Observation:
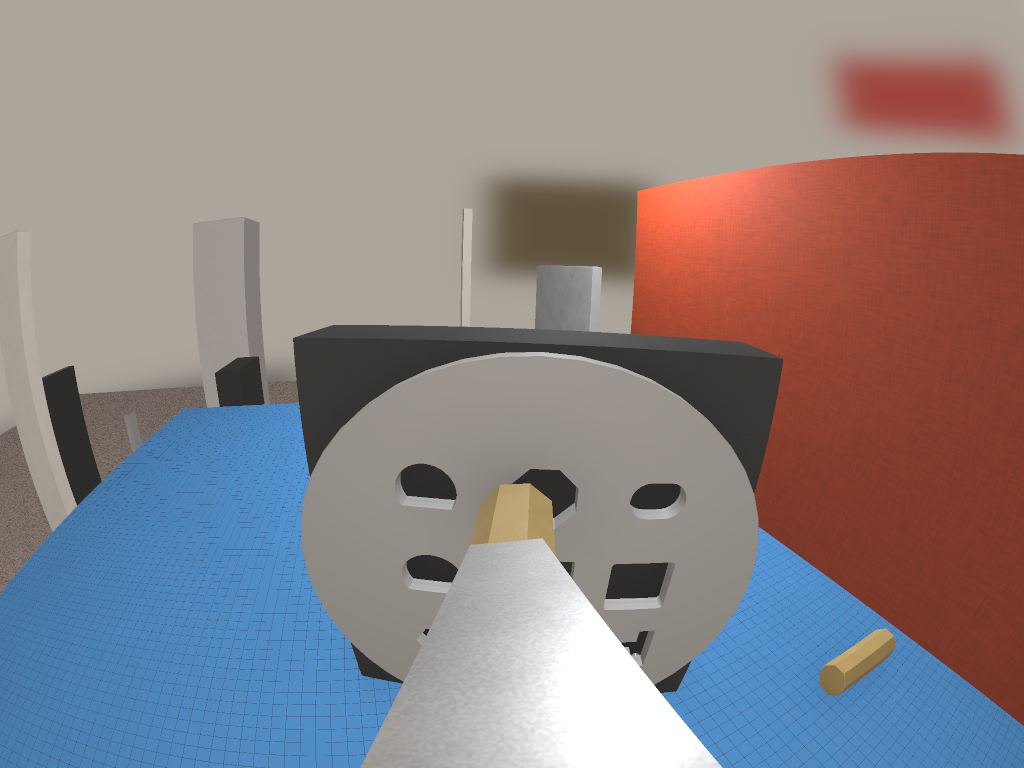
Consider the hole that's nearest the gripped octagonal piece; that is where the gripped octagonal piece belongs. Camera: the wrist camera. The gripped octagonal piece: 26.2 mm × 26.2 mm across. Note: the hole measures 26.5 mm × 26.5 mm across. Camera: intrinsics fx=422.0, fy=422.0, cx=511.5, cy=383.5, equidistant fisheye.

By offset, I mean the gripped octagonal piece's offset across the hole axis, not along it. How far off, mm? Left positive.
9.5 mm
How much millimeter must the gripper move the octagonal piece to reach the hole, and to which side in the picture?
9.5 mm to the right
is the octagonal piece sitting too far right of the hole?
no
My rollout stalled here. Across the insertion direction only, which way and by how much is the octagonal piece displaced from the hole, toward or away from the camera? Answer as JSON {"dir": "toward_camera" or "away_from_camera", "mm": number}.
{"dir": "away_from_camera", "mm": 3.3}
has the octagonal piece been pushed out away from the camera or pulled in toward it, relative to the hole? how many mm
pushed out away from the camera, 3.3 mm
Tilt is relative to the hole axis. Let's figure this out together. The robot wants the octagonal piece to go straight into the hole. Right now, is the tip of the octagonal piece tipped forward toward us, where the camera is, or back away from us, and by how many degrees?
Back away from us, 5 degrees.
